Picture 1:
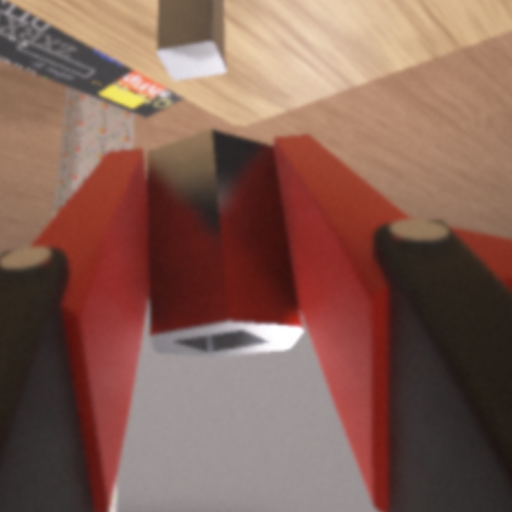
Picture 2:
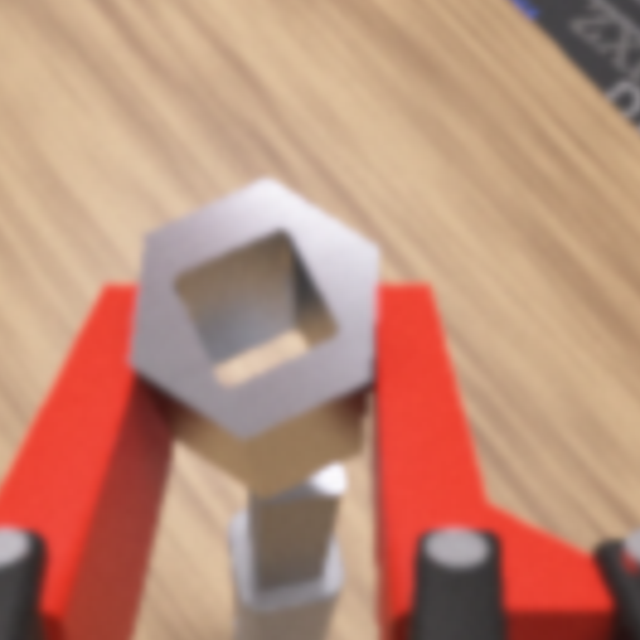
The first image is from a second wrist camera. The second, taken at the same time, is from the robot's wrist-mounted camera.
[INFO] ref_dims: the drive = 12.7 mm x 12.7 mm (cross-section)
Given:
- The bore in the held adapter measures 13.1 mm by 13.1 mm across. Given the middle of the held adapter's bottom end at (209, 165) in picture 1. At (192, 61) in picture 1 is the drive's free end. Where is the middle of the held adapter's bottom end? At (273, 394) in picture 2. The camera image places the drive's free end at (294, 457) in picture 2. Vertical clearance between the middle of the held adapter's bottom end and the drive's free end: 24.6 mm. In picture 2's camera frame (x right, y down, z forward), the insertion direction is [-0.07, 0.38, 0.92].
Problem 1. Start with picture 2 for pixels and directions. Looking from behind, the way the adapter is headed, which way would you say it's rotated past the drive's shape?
Counterclockwise.
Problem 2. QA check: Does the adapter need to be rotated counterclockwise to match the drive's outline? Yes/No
No
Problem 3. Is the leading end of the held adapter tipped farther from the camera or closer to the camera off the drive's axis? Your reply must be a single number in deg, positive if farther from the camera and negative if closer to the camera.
7
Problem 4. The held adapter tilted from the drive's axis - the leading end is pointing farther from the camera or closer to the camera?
Farther
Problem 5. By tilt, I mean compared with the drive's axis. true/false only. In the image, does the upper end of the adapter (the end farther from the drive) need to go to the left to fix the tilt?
false
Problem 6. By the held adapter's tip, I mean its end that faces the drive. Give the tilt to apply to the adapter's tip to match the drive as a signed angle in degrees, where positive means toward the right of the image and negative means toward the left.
-3°
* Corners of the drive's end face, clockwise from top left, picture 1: (155, 50), (213, 40), (226, 72), (173, 80)
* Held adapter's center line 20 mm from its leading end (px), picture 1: (217, 261)
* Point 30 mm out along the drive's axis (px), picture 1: (192, 191)
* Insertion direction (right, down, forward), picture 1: [0.02, -0.92, 0.39]
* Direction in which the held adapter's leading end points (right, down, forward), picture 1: [-0.03, -0.86, 0.51]
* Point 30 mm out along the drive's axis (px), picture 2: (302, 378)
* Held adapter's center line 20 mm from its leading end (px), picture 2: (264, 347)
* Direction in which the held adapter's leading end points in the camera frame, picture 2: [0.00, 0.26, 0.97]
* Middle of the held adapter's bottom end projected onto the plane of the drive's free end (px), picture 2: (271, 457)
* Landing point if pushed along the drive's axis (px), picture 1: (207, 61)
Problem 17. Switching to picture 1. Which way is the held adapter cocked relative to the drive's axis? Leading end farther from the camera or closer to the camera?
Farther
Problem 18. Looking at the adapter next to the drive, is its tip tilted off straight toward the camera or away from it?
Its tip is tilted off away from the camera.
